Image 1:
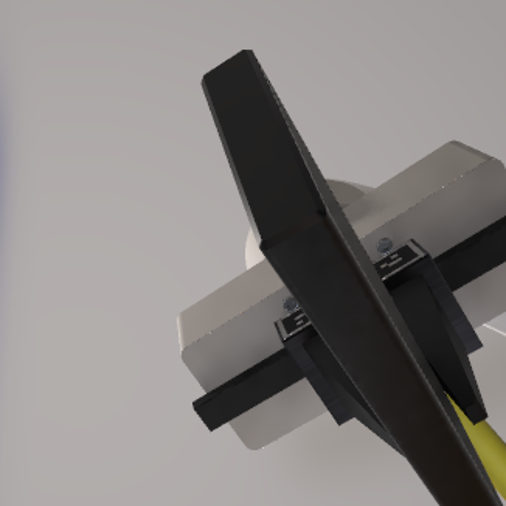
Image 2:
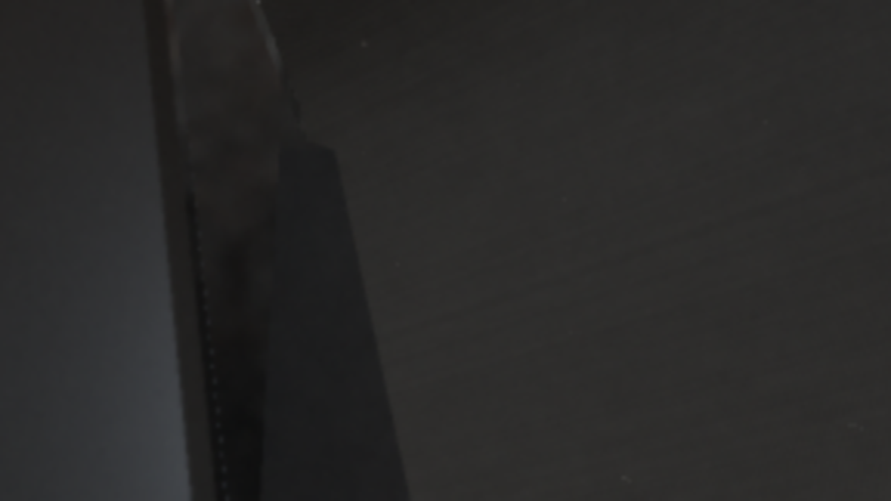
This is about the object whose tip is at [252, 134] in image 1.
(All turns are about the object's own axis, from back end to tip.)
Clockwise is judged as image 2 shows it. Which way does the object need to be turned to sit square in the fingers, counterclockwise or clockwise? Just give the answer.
clockwise
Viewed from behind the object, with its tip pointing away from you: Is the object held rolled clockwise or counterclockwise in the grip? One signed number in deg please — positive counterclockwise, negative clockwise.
7
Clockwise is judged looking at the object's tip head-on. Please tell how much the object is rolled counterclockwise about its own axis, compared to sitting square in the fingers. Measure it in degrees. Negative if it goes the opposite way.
-7
